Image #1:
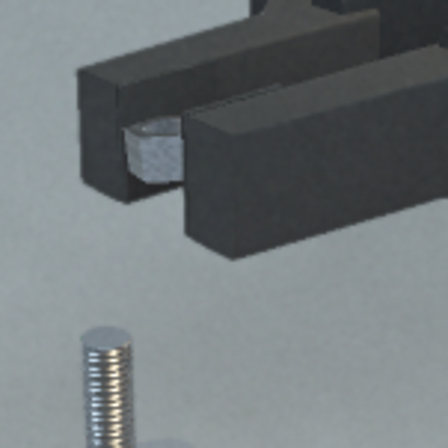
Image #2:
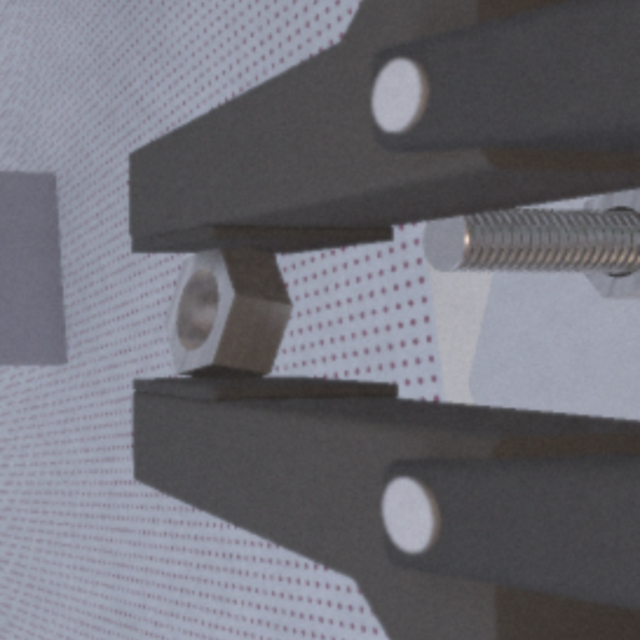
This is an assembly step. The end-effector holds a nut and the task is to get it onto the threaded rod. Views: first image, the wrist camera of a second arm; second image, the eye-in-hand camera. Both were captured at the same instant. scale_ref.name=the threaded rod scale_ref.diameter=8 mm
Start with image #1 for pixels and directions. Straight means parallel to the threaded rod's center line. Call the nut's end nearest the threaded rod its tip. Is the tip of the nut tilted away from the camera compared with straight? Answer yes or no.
no
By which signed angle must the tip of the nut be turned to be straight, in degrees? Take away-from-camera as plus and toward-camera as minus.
+8°
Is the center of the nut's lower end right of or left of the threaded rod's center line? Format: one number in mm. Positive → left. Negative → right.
-11.6
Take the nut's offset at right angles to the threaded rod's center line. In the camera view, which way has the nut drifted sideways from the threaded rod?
To the right
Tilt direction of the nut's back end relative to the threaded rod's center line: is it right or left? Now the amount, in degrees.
left, 6 degrees
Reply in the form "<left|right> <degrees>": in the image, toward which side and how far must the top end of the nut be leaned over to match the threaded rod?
right 6
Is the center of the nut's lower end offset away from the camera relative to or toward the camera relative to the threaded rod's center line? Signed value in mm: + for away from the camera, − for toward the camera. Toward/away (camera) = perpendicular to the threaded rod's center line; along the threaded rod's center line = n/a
-3.3
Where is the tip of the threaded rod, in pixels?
[106, 337]
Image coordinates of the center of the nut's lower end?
[179, 170]
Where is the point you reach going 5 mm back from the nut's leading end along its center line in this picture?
[174, 137]
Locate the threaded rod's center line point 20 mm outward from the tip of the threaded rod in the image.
[101, 218]
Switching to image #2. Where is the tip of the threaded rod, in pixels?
[443, 239]
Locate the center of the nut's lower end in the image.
[254, 320]
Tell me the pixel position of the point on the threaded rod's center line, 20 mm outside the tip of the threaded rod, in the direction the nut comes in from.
[291, 238]
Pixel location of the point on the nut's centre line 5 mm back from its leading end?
[212, 312]
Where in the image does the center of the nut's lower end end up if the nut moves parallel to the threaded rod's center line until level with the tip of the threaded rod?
[492, 319]
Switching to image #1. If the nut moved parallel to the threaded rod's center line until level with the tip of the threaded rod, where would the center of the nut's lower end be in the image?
[184, 347]
